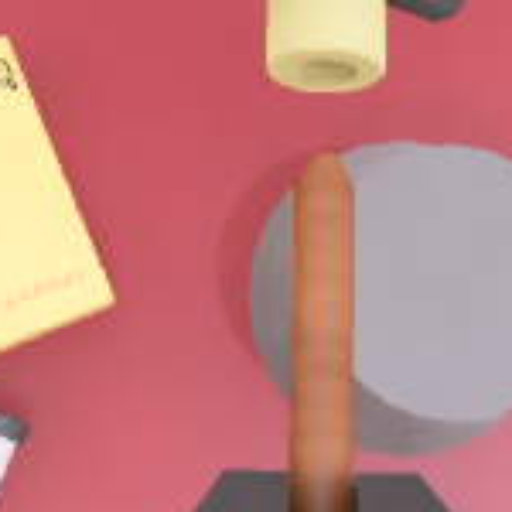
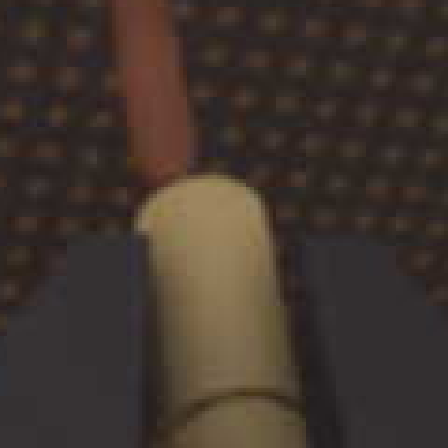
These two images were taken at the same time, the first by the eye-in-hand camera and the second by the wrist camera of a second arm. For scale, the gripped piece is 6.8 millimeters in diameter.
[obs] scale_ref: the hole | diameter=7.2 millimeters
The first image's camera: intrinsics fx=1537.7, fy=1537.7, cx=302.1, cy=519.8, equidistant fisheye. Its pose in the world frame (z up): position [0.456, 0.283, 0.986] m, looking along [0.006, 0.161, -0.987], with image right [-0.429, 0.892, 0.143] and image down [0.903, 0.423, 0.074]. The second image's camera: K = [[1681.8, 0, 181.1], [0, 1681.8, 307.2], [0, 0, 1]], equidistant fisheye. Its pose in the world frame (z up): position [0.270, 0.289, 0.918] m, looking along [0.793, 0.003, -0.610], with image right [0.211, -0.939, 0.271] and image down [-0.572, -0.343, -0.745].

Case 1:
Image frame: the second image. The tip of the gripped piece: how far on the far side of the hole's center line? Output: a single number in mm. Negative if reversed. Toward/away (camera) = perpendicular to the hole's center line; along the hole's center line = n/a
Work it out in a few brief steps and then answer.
The second image: leading end at (169, 186), hole at (199, 218)
The first image: leading end at (325, 157), hole at (325, 72)
Let g be the gap along the axis, d the offset away from the second image's camera, and s the offset to the right in the second image
s ≈ -2.5 mm
In the second image it looks 4.0 mm out along the axis: 0.76 g - 0.65 d - 0.01 s = 4.0
In the first image it looks 9.5 mm out along the axis: 0.92 g + 0.32 d - 0.21 s = 9.5
Solving: g = 8.4 mm, d = 3.8 mm
Answer: 3.8
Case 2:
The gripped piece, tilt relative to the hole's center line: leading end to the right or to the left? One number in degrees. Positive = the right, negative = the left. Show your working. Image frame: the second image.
Leading end at (169, 186)
30 mm back along its center line: (139, 1)
If it were straight, that would be at (138, 2)
The difference has a component of 0.3 px to the right
At about 8.39 px/mm, that's 0.3 / 8.39 = 0.0 mm
Its tail end leans asin(0.0 / 30) = 0° that way
Answer: 0
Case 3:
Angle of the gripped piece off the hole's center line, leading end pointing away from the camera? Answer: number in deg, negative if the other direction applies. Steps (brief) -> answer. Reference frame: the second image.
Leading end at (169, 186)
30 mm back along its center line: (139, 1)
If it were straight, that would be at (138, 2)
The difference has a component of 0.9 px nearer to the camera
At about 6.25 px/mm, that's 0.9 / 6.25 = 0.1 mm
Its tail end leans asin(0.1 / 30) = 0° that way
Answer: 0
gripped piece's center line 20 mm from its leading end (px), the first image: (322, 330)
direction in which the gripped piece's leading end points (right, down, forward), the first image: [0.02, -0.99, 0.11]
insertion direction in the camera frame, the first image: [0.02, -0.99, 0.10]
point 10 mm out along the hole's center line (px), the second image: (187, 148)
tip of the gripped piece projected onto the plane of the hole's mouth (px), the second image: (179, 245)
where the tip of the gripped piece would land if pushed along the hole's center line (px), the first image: (326, 87)
